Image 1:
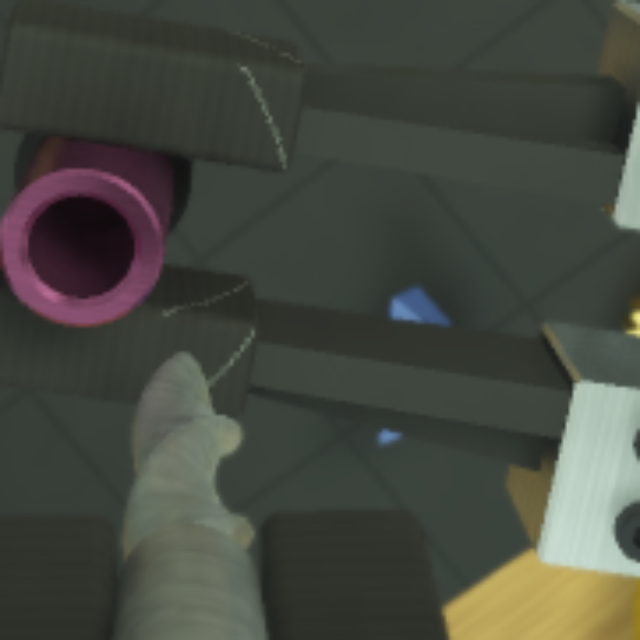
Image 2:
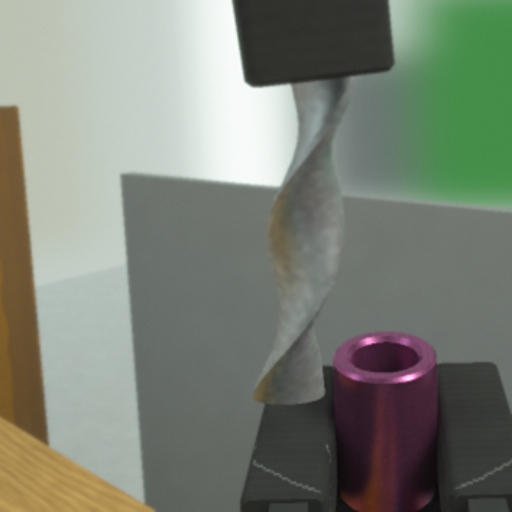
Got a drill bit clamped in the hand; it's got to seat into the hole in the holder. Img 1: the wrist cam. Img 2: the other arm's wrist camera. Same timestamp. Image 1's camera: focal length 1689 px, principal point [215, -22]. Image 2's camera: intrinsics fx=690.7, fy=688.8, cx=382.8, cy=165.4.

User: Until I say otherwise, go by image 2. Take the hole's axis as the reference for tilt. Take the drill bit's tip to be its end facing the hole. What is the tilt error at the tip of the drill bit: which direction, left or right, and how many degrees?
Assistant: Left, 8°

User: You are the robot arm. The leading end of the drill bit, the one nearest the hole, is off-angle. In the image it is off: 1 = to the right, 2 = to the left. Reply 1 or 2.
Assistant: 2

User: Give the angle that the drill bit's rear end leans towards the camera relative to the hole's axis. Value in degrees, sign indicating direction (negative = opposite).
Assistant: +1

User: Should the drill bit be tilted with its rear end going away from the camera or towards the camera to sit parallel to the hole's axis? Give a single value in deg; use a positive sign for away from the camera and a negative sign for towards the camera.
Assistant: +1

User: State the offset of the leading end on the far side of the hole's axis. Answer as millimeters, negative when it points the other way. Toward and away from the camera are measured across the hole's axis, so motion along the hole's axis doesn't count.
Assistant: -9.6
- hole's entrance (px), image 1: [80, 249]
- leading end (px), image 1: [187, 401]
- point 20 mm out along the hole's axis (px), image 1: [50, 346]
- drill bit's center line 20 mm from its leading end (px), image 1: [187, 483]
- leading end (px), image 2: [288, 395]
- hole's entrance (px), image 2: [384, 353]
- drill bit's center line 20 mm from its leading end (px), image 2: [306, 223]
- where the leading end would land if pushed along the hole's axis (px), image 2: [289, 400]
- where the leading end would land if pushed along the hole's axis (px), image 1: [187, 397]

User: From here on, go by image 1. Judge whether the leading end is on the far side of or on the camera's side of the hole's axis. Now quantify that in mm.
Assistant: 10.6 mm to the far side
